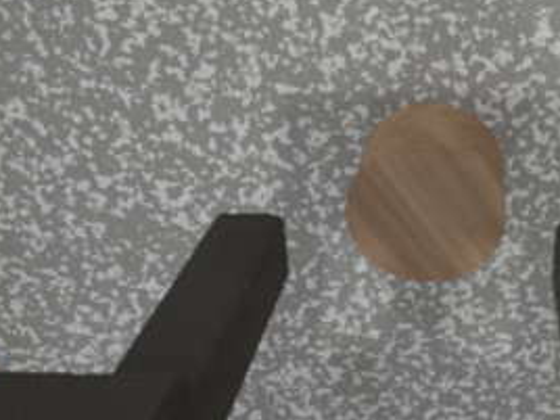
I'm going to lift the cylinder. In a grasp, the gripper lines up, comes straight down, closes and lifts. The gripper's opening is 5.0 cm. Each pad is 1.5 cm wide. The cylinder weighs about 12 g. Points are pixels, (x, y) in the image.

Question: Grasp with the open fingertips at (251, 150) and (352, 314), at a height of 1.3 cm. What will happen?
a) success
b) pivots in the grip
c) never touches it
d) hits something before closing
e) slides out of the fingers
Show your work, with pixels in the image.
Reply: Way in: clear.
Between the pads: nothing. They close 0.6 cm to the side of it.
Answer: c
